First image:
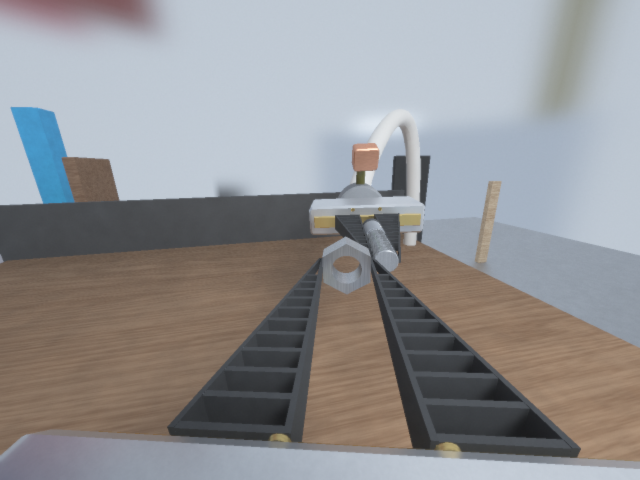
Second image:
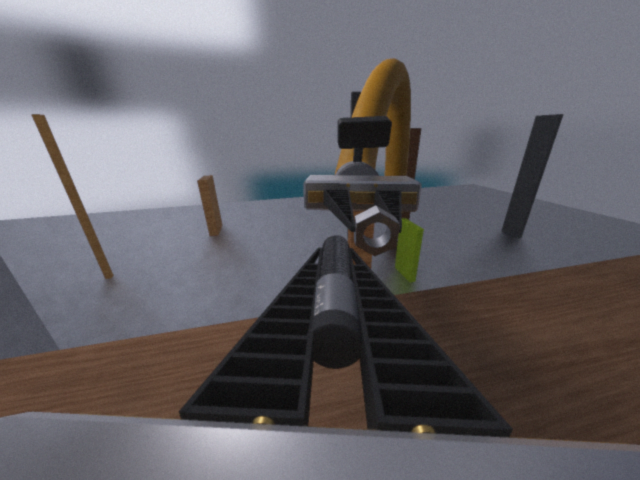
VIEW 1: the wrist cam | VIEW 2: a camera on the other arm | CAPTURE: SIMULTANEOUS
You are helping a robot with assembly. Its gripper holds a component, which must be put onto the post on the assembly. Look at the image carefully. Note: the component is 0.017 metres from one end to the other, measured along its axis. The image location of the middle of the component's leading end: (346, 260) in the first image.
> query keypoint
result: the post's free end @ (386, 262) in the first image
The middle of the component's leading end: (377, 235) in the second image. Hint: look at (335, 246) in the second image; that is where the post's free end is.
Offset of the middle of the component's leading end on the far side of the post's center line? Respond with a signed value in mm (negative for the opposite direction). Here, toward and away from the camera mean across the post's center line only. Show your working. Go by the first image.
The first image: leading end at (346, 260), post at (386, 262)
The second image: leading end at (377, 235), post at (335, 246)
Let g be the gap along the axis, d the offset away from the first image's camera, and s the offset to the right in the first image
s ≈ -28.7 mm
In the first image it looks -11.7 mm out along the axis: 0.44 g + 0.88 d + 0.15 s = -11.7
In the second image it looks 9.2 mm out along the axis: 0.39 g - 0.89 d + 0.23 s = 9.2
Solving: g = 10.0 mm, d = -13.4 mm
Answer: -13.4

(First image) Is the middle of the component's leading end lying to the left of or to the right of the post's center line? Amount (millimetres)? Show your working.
Leading end at (346, 260), post at (386, 262)
Gap along the axis ≈ 10.0 mm
Pushed straight on, it lands at (345, 255)
Its miss has a component of 37.5 px to the left
Scale that way ≈ 1.31 px/mm
Offset = 37.5 / 1.31 = 28.6 mm
Answer: 28.6 mm left

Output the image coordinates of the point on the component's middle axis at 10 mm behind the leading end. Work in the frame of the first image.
(346, 265)

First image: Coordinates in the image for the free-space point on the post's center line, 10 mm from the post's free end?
(388, 267)

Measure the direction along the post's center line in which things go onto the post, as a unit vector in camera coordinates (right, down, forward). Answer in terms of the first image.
[0.08, -0.33, 0.94]

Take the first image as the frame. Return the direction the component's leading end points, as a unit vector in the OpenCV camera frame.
[0.08, -0.29, 0.95]

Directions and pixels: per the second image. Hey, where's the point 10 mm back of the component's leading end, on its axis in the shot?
(375, 230)

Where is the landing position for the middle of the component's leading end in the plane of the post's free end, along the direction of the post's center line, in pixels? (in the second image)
(379, 240)
